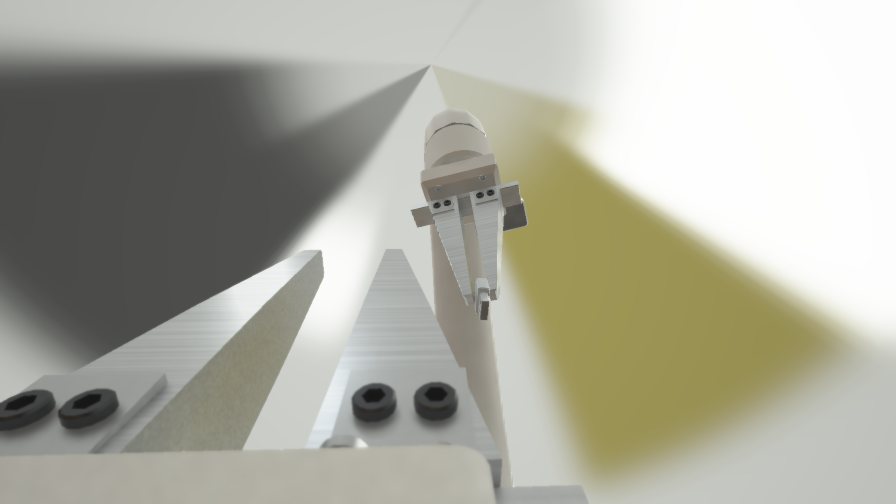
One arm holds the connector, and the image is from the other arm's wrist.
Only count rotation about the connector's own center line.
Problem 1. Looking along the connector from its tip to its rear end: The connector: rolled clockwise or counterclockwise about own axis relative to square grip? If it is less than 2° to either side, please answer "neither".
clockwise
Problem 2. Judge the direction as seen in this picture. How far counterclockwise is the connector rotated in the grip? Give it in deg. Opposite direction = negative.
-18
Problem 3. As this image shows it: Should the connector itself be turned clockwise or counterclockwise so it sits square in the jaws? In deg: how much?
counterclockwise, 18°
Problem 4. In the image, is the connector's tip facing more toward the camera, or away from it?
toward
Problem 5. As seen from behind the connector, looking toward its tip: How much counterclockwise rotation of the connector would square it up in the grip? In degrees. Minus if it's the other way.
-18
